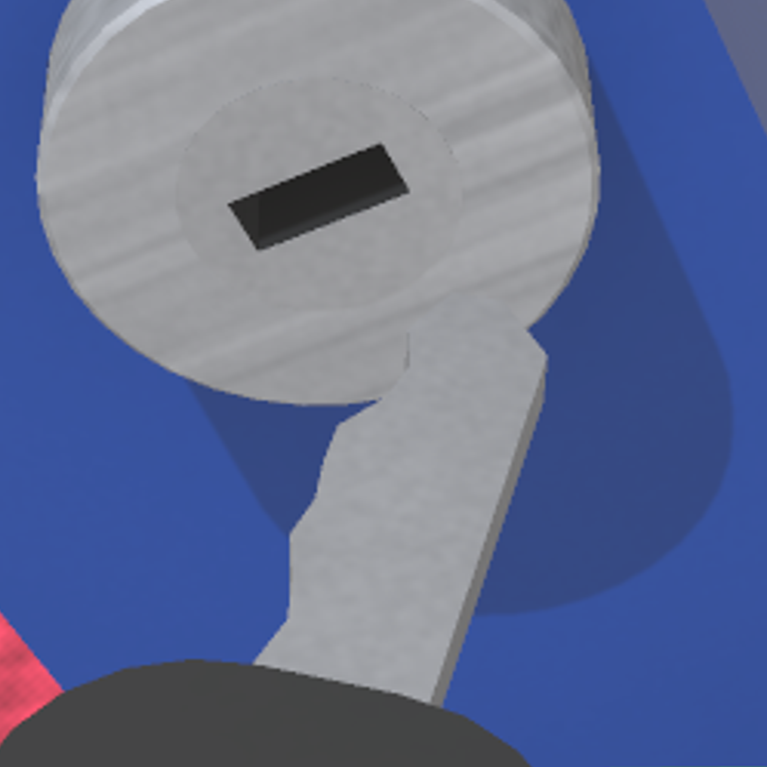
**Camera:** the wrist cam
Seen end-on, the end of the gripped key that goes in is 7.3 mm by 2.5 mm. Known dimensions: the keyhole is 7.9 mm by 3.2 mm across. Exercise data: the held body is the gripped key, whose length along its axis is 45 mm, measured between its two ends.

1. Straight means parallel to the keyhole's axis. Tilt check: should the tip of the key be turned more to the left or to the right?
left

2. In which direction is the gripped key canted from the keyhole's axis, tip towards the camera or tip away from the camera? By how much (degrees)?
1 deg away

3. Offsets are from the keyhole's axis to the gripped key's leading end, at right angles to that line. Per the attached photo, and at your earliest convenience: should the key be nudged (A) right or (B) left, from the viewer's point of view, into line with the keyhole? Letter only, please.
B

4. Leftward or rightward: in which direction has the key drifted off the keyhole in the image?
Rightward

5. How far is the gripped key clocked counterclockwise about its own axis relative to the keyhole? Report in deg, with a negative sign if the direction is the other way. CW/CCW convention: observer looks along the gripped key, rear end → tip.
-27

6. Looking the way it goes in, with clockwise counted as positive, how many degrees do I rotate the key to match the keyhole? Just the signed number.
-27

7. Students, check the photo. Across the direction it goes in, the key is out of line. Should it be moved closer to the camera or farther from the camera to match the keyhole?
Farther

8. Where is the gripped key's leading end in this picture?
x=476, y=319

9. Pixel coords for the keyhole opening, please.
x=318, y=197

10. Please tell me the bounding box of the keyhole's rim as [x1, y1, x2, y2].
[227, 141, 411, 252]

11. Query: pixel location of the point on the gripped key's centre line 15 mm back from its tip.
x=389, y=553

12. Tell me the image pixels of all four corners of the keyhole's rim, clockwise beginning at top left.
x=227, y=203, x=381, y=141, x=411, y=192, x=258, y=252

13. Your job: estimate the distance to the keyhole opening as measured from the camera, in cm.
13.1 cm

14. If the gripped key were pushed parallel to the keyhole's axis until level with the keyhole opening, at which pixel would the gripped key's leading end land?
x=465, y=152

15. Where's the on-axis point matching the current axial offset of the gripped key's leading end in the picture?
x=319, y=366

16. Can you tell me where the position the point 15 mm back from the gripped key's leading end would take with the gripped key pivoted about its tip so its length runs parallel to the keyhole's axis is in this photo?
x=493, y=565
